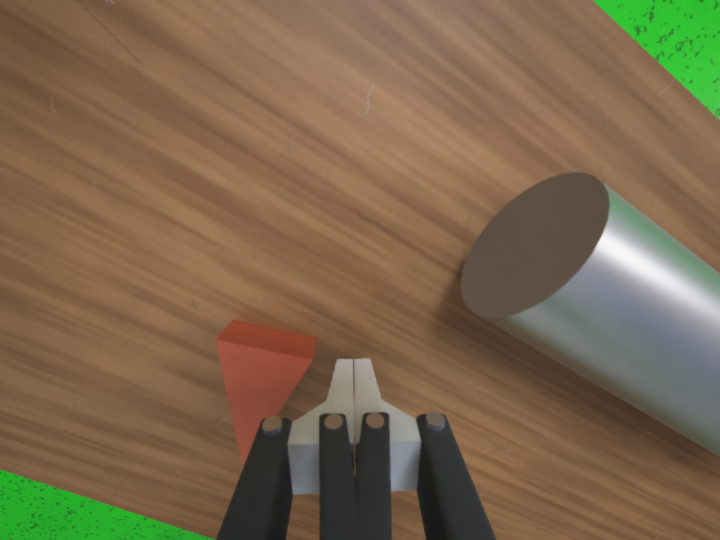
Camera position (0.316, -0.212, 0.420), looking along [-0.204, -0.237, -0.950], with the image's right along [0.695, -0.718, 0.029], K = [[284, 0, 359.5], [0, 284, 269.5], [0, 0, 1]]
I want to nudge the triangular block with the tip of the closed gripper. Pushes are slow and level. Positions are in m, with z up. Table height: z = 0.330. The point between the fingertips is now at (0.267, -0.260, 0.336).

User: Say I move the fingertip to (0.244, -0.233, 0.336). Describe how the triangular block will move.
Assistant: It slides, and turns counterclockwise by about 30° (seen from above).

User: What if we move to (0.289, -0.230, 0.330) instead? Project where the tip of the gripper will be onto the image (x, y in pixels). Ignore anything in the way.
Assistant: (334, 278)
